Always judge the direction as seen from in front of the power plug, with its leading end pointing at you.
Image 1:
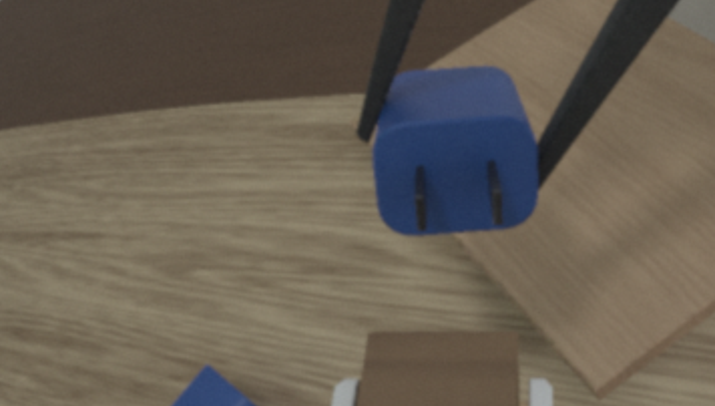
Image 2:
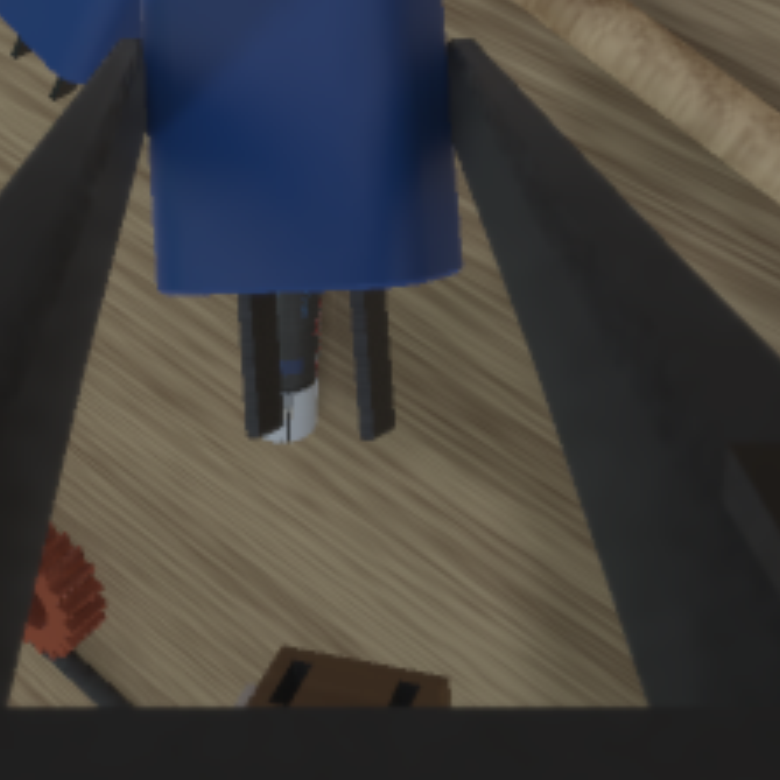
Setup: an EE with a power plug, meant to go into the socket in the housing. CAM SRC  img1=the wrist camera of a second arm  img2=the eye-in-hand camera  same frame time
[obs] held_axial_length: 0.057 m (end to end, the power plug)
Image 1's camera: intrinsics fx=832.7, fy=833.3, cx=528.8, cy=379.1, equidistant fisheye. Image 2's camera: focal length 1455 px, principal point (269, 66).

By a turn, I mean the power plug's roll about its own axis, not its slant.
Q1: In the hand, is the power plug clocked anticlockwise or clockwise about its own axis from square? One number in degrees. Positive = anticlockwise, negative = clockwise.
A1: 25
